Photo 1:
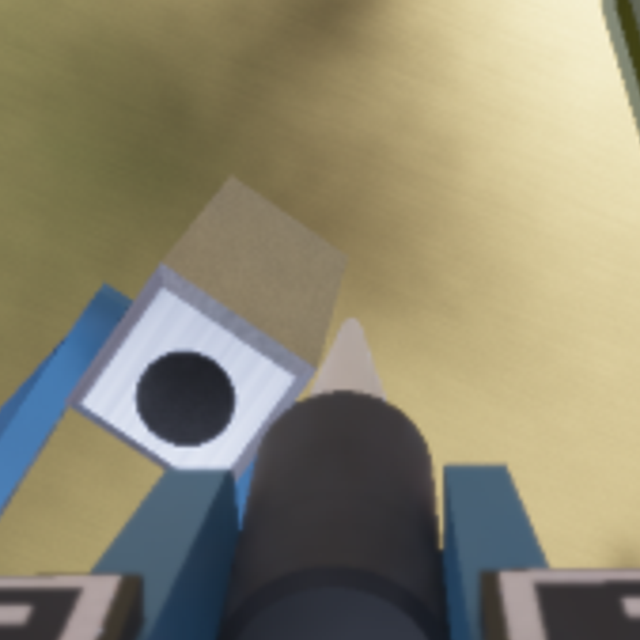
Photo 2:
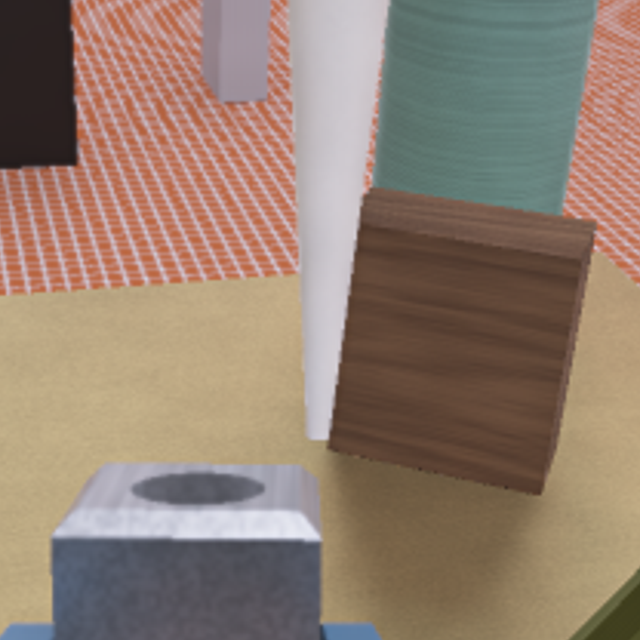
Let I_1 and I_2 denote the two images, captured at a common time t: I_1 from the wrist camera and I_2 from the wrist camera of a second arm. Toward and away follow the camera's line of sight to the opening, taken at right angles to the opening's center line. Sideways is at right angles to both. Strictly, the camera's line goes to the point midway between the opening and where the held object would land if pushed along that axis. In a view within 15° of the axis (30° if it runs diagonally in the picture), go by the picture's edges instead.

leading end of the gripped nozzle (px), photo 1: (351, 327)
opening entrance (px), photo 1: (185, 399)
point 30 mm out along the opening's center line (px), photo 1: (140, 484)
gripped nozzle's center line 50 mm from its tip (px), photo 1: (343, 469)
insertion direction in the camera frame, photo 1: [0.02, -0.21, 0.98]
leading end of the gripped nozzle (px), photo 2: (317, 438)
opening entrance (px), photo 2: (197, 488)
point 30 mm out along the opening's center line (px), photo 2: (195, 143)
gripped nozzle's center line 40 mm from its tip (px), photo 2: (336, 31)
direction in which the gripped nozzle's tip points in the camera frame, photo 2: [-0.03, 0.98, 0.21]
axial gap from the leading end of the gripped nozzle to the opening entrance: 0.7 mm
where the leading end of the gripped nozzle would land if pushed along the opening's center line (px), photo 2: (317, 445)
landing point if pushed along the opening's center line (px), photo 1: (351, 326)
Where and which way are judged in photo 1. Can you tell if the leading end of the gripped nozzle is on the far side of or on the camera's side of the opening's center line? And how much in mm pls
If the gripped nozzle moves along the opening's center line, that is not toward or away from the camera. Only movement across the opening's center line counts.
camera's side, 15.6 mm
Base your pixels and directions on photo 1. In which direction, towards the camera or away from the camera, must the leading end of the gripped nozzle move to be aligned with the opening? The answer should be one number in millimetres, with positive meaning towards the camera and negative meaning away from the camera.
-15.6
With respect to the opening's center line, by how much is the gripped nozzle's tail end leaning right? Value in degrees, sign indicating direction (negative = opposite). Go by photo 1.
+2.1
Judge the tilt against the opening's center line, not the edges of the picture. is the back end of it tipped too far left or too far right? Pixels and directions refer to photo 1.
right
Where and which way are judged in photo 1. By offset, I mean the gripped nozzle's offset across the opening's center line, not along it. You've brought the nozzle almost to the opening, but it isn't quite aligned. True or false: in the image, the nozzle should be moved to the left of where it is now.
True
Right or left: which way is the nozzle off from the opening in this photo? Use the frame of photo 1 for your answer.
It's off to the right.
